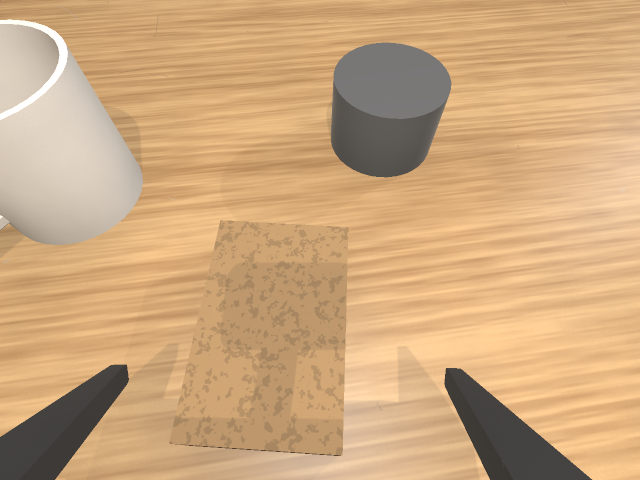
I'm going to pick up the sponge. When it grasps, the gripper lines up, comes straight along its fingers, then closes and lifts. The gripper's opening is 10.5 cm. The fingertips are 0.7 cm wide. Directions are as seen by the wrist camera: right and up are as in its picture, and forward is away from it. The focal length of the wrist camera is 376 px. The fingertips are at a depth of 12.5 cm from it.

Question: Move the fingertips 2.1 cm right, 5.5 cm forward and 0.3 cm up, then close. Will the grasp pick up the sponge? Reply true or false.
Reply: false

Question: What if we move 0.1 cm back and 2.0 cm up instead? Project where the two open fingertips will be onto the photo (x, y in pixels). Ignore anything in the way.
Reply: (126, 312) and (446, 316)
